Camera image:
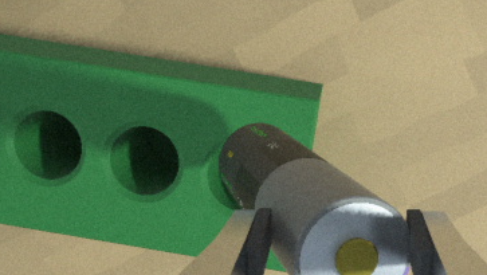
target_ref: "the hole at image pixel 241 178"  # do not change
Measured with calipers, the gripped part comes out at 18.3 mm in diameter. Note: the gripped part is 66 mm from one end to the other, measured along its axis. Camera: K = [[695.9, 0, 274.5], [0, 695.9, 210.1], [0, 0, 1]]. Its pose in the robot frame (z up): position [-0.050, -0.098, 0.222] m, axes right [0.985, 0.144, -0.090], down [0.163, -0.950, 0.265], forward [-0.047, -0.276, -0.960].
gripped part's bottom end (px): (257, 162)
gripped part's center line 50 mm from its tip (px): (323, 226)
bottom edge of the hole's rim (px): (241, 213)
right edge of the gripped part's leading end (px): (295, 159)
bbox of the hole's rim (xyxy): [206, 143, 277, 213]
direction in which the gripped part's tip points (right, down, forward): [-0.24, -0.28, 0.93]
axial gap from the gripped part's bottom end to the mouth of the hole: 19.5 mm
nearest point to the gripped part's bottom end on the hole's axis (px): (230, 197)
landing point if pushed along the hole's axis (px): (266, 147)
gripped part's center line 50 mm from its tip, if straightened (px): (222, 223)

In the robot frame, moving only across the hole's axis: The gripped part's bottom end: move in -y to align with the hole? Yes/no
yes

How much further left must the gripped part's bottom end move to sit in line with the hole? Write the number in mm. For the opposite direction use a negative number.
6.5

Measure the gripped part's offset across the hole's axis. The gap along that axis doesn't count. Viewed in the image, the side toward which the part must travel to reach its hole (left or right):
Left

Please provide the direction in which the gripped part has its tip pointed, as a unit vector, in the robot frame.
[-0.32, -0.03, -0.95]

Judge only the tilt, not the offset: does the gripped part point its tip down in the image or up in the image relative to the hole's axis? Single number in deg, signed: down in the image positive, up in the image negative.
-1.1

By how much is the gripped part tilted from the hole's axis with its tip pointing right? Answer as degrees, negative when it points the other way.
-18.9

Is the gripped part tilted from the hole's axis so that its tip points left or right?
left

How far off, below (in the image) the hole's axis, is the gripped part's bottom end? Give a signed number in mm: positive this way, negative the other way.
-8.5

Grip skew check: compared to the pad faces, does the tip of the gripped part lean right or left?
left

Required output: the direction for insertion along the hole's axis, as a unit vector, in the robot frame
[0.00, 0.00, -1.00]

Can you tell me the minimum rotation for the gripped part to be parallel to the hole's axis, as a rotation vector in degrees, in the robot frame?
[2, -19, 0]
